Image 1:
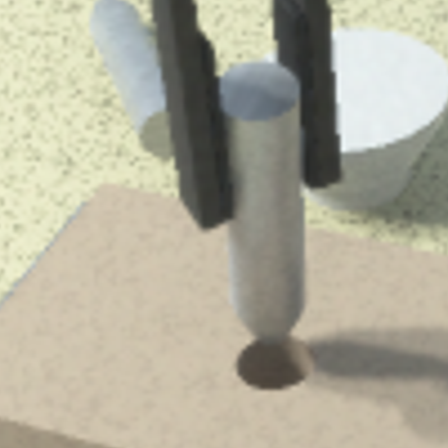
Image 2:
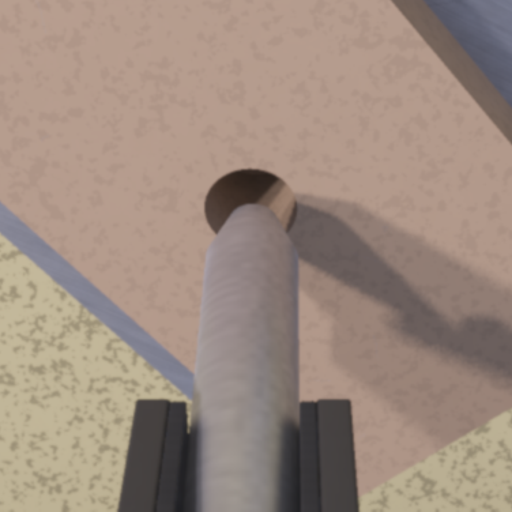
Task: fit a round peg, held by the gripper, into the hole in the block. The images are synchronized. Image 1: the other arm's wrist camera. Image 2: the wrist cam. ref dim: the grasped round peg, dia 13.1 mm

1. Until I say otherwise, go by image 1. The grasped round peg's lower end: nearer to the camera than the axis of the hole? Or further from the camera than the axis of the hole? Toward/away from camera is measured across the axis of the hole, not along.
further
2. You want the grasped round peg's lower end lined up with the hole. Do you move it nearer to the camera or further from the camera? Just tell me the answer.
nearer
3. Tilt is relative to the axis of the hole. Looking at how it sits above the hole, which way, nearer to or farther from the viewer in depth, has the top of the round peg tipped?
Toward the viewer
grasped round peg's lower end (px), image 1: [270, 328]
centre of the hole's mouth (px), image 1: [275, 362]
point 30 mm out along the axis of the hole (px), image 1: [256, 231]
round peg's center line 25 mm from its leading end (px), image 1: [265, 234]
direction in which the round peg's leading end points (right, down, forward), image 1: [0.00, 0.61, 0.79]
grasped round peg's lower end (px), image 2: [253, 221]
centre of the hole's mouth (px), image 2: [250, 209]
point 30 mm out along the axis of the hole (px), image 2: [243, 334]
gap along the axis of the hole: 6.4 mm
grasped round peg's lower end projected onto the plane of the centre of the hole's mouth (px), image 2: [254, 198]
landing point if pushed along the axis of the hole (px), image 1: [274, 355]
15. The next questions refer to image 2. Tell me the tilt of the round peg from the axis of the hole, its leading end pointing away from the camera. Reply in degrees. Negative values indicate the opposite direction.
-10.6
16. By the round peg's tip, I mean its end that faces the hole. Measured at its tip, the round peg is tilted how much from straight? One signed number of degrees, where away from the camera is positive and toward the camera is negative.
-10.6°
